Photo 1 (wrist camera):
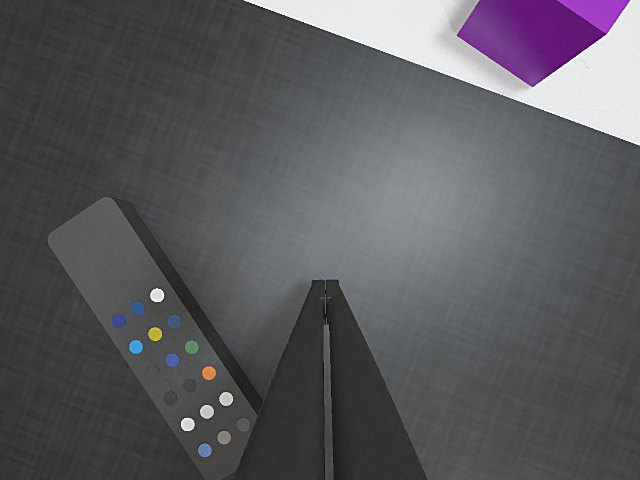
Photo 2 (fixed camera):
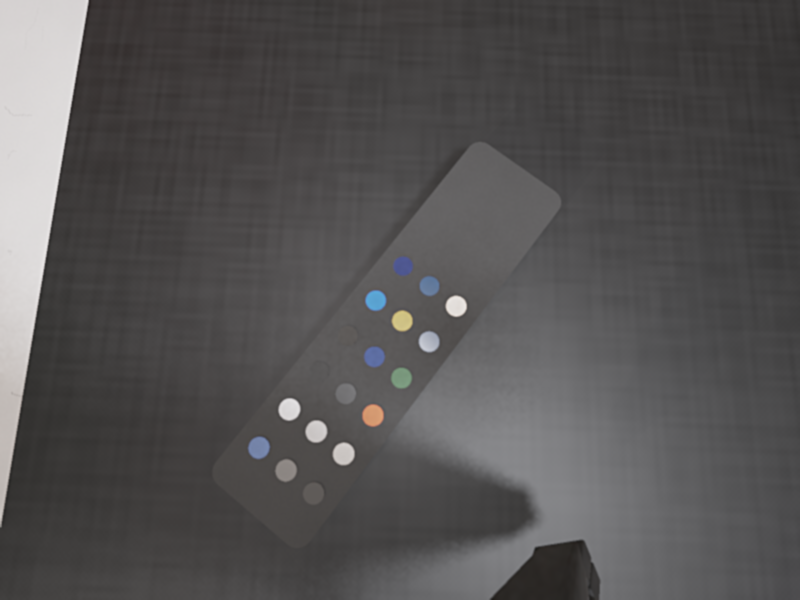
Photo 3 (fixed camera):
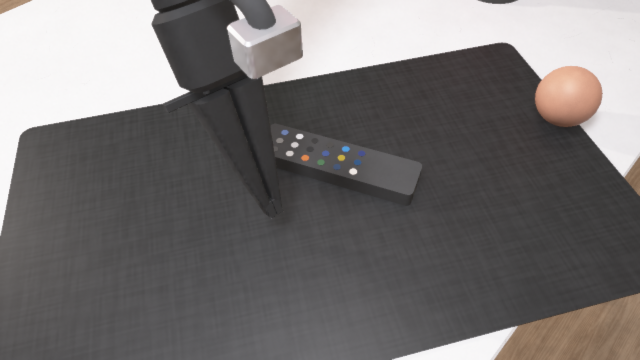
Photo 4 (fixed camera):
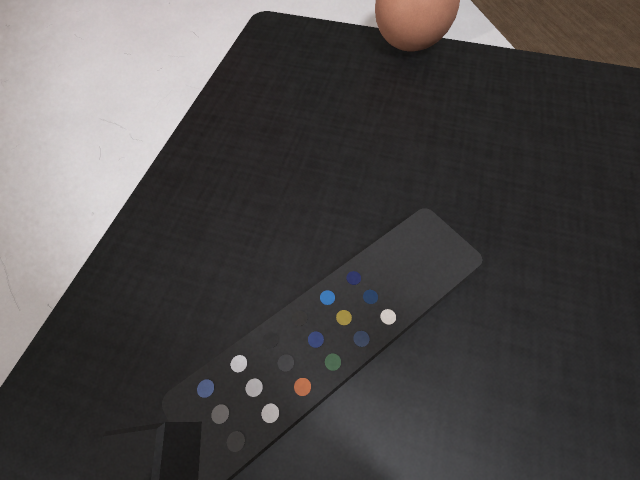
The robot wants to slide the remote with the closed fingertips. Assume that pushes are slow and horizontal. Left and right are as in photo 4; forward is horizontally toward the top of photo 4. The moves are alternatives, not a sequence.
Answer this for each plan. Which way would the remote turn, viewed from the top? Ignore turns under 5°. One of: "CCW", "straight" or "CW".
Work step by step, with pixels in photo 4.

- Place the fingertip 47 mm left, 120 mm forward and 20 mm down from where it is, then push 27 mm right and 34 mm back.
Center of mass: [336, 328]
Path: [307, 258] to [361, 323]
Looking along the push, its line passes 11 mm left of the center of mass.
Pushing on the left turns it clockwise.
Answer: CW

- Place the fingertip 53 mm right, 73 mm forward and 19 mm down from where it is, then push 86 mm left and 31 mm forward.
Center of mass: [336, 328]
Path: [526, 350] to [334, 287]
Looking along the push, its line passes 19 mm right of the center of mass.
Pushing on the right turns it counterclockwise.
Answer: CCW

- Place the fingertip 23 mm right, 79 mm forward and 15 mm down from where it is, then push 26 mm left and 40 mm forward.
Center of mass: [336, 328]
Path: [460, 335] to [394, 256]
Looking along the push, its line passes 44 mm right of the center of mass.
Pushing on the right turns it counterclockwise.
Answer: CCW

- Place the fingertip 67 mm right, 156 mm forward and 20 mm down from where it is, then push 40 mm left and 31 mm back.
Center of mass: [336, 328]
Path: [508, 200] to [447, 249]
Looking along the push, its line passes 3 mm left of the center of mass.
That leaves almost no lever to turn it.
Answer: straight
